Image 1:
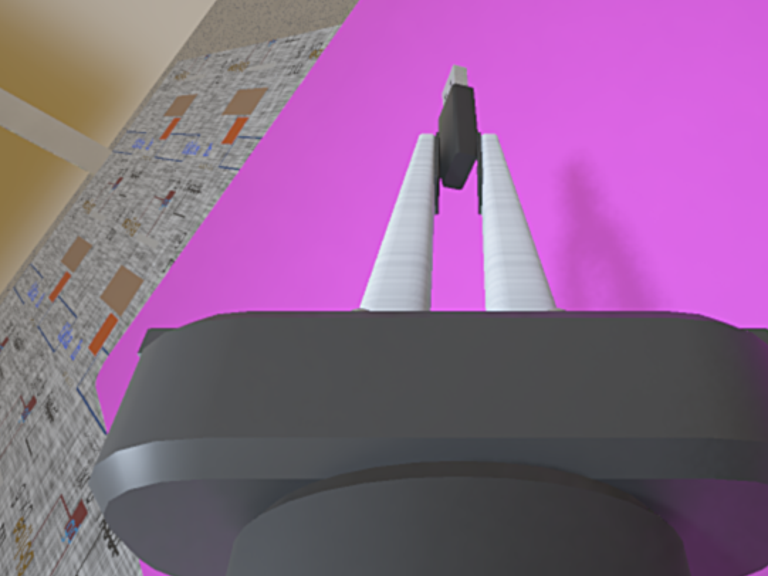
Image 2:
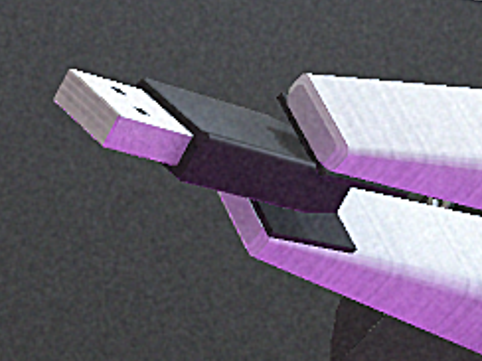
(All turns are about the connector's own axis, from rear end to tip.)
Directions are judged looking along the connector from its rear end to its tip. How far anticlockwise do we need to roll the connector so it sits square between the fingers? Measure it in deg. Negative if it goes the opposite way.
+18
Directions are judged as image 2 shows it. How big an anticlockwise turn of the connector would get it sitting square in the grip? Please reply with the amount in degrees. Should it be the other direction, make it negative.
-18
